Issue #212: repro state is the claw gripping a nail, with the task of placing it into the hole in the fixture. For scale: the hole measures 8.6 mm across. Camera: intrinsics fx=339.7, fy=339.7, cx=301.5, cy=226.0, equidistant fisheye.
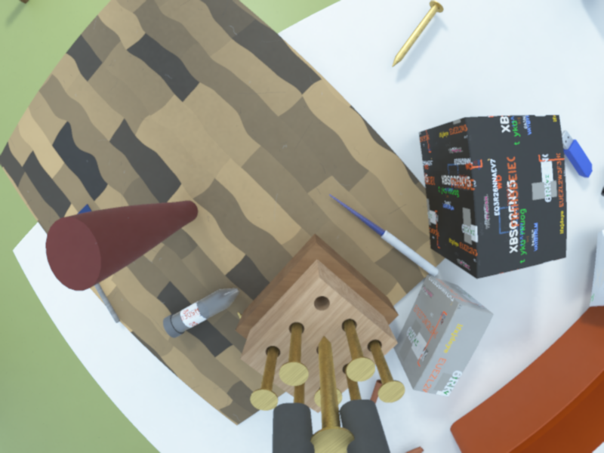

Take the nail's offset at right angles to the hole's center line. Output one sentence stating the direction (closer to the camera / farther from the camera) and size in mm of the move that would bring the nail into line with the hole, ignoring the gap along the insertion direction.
Move it 4.1 mm closer to the camera.
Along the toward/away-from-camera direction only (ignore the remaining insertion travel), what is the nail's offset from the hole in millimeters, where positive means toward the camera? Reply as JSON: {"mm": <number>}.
{"mm": -4.1}
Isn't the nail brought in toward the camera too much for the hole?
No
